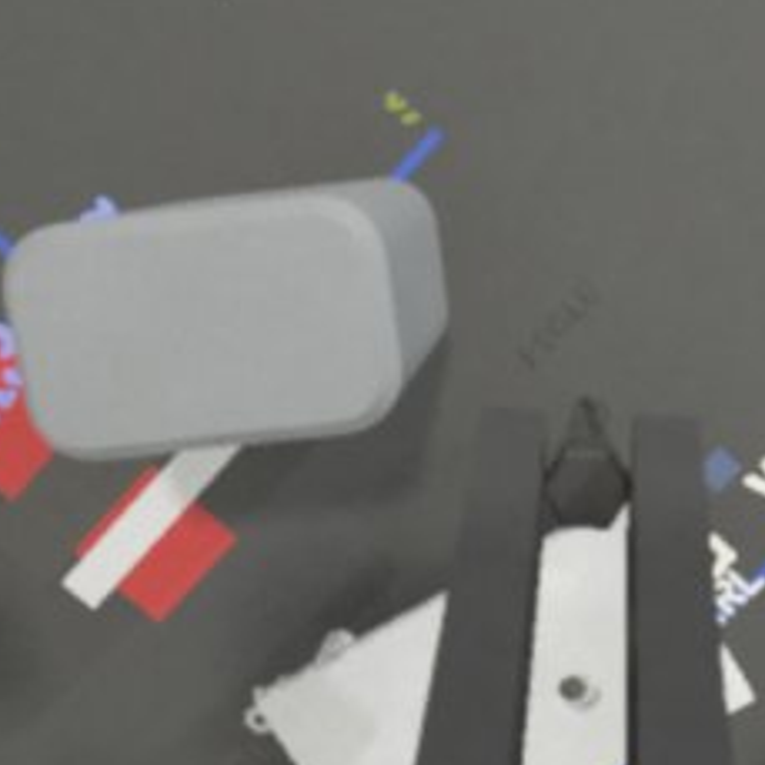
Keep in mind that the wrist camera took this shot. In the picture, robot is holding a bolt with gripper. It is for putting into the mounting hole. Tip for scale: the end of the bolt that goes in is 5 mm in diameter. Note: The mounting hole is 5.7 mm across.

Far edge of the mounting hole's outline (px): [576, 713]
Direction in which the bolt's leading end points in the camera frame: [0.03, -0.09, 1.00]
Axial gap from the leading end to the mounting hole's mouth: 7.2 mm
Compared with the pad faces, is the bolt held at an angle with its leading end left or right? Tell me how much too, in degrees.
0 degrees
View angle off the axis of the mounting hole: 32 degrees
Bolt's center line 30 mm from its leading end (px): [587, 486]
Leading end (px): [590, 414]
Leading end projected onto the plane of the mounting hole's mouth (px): [590, 399]
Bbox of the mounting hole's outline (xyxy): [556, 676, 596, 713]
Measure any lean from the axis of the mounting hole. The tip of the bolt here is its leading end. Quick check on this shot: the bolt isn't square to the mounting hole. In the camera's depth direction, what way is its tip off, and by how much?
Away from the camera, 3°
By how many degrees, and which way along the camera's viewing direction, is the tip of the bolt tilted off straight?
3° away from the camera
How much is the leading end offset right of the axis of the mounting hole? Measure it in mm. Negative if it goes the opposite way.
1.8
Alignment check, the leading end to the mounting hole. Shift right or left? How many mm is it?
Left, 1.8 mm
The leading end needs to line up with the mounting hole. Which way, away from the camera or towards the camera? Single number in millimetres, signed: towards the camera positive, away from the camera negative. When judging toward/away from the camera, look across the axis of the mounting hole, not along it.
-43.1
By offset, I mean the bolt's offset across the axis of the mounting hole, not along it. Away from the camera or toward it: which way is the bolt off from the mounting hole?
toward
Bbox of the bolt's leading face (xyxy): [571, 396, 609, 432]
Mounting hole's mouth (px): [576, 695]
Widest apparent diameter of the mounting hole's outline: 40 px
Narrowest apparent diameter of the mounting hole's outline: 37 px
